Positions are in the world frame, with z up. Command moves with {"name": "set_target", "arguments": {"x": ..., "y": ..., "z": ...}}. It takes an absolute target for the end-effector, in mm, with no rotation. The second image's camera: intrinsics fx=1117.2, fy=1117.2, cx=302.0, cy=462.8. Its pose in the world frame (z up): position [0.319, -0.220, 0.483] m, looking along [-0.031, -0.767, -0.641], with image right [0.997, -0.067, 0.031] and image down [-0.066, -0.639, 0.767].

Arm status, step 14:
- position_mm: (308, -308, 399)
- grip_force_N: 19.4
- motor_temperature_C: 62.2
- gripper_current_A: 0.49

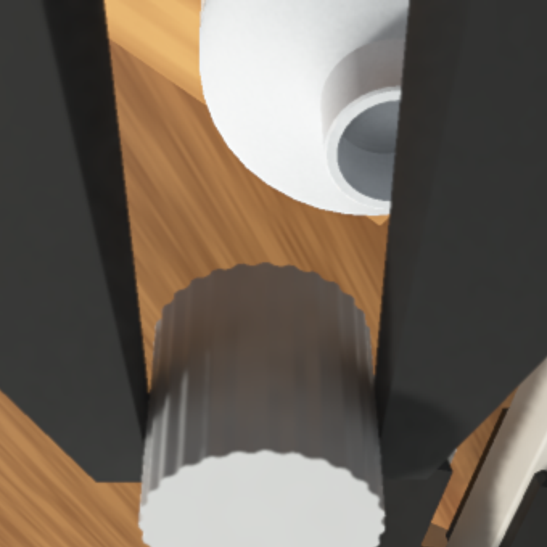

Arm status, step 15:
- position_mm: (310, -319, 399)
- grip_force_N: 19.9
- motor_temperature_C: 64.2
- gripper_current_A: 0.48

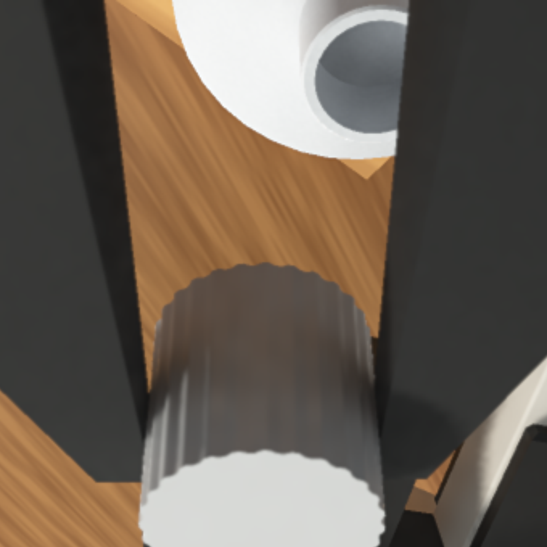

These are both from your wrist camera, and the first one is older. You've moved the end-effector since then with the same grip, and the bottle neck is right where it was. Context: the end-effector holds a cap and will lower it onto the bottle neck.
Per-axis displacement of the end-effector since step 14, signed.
(2, -11, 0)
